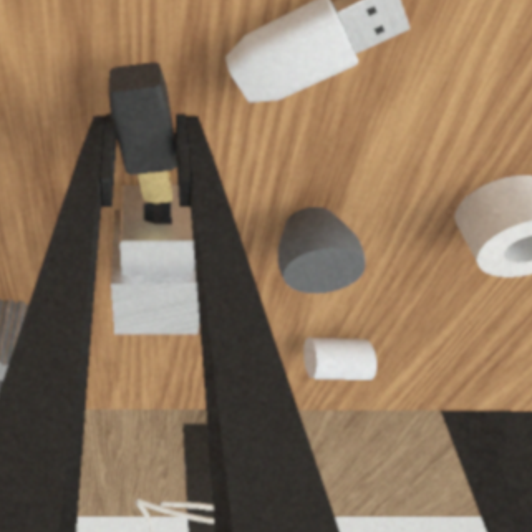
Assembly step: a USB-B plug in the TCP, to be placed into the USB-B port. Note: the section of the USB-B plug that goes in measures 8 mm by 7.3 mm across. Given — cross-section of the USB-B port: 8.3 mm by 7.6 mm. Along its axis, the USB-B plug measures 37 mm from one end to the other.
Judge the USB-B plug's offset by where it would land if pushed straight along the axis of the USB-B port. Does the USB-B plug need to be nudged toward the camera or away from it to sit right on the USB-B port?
Toward it

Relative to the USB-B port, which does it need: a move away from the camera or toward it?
toward

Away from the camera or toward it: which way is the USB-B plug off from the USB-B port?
away

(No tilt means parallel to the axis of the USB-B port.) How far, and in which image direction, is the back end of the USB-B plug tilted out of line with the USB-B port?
9° to the left
